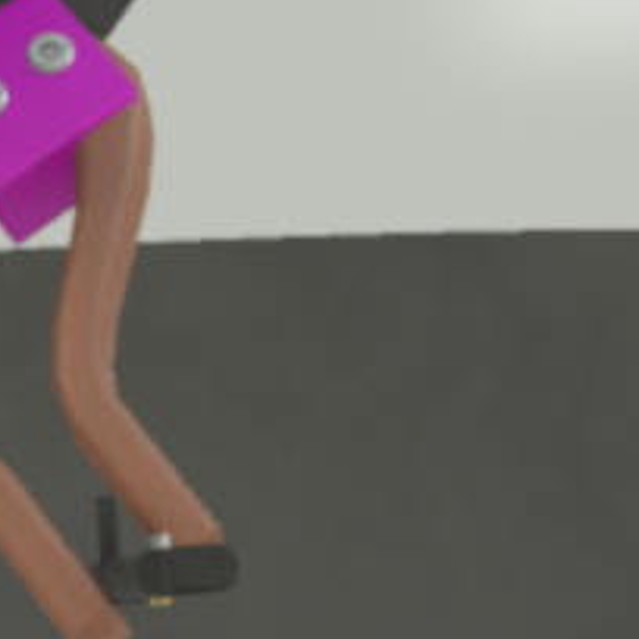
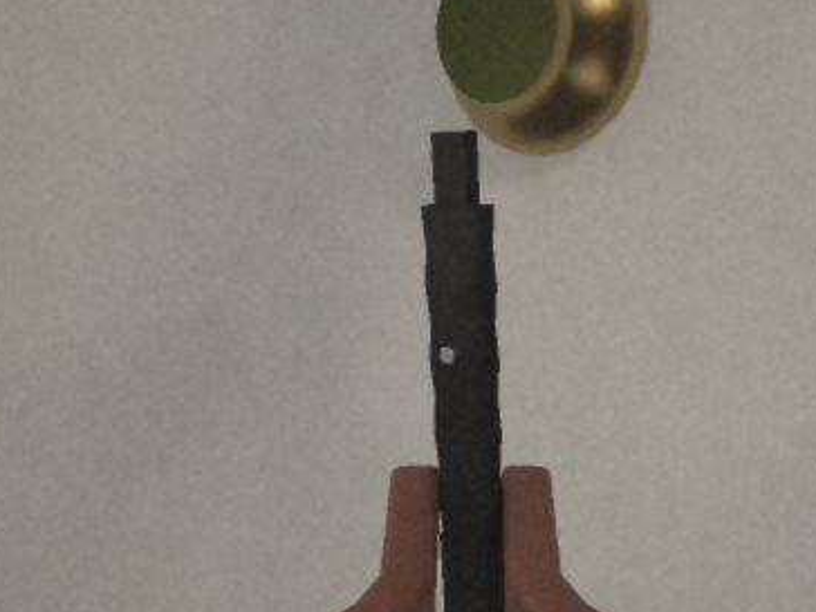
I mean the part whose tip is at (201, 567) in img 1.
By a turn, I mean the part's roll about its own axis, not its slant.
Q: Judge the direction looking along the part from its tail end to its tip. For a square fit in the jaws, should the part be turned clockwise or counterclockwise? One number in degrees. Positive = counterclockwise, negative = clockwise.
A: -31.6
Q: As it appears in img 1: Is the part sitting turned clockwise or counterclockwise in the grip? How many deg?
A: clockwise, 31.6 degrees
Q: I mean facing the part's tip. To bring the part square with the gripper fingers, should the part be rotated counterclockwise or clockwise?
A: counterclockwise
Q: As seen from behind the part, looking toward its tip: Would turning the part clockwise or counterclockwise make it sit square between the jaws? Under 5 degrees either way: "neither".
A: clockwise
